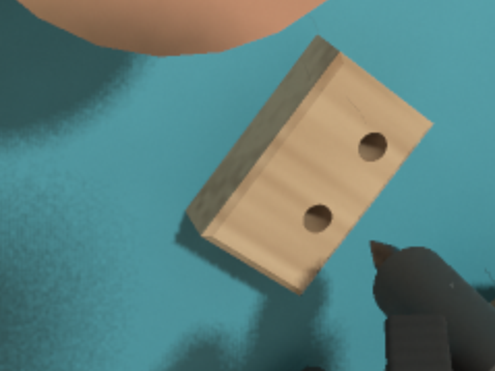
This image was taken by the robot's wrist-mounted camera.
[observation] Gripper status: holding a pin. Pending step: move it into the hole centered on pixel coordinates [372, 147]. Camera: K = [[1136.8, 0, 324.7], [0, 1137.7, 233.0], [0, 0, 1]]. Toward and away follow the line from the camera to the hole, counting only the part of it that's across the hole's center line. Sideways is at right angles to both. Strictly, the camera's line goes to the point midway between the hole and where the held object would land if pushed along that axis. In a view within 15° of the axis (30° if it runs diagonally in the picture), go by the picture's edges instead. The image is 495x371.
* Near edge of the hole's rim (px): (363, 137)
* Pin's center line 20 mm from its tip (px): (416, 289)
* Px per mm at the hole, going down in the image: 5.7
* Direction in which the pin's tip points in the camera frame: [-0.32, -0.37, 0.87]
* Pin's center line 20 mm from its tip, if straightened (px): (419, 294)
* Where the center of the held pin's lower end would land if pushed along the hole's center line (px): (354, 224)
